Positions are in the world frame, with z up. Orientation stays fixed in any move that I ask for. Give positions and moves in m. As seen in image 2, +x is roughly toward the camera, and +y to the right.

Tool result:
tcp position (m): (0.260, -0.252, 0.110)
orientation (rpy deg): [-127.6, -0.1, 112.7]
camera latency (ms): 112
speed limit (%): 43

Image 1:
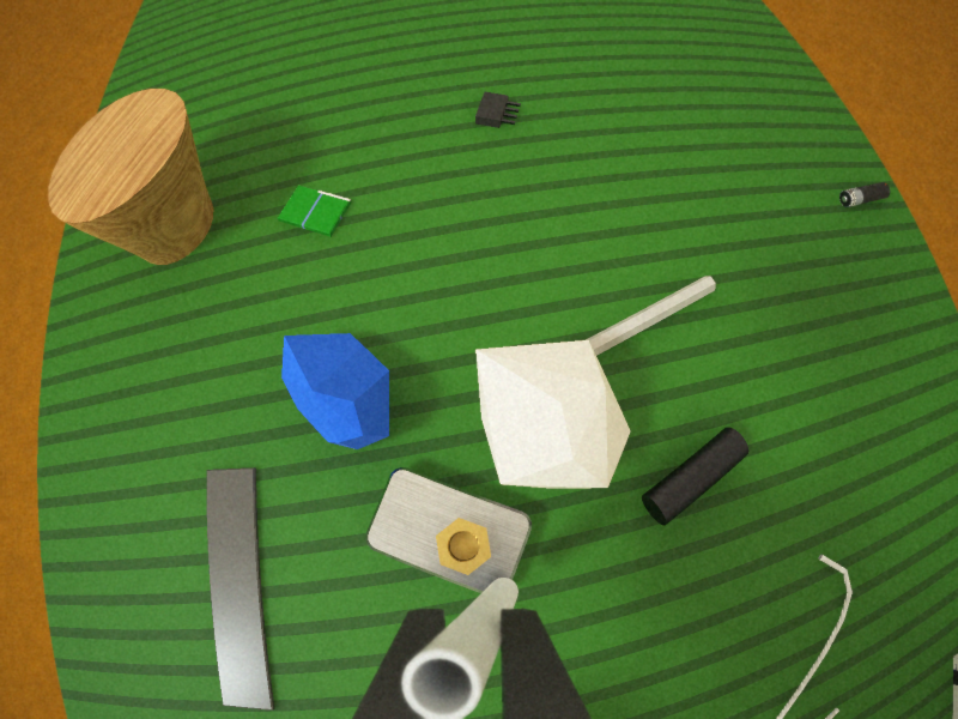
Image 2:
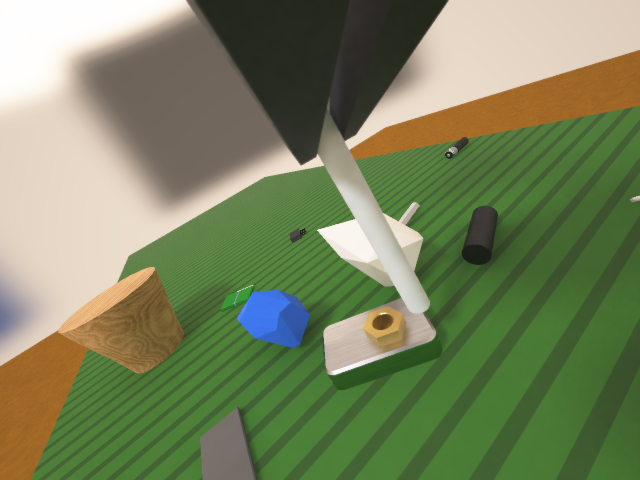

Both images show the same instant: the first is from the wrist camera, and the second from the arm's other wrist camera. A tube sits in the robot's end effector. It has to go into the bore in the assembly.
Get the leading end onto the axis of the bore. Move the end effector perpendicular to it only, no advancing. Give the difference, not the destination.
(-0.009, -0.019, 0.000)
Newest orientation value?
[-127.6, -0.1, 112.7]
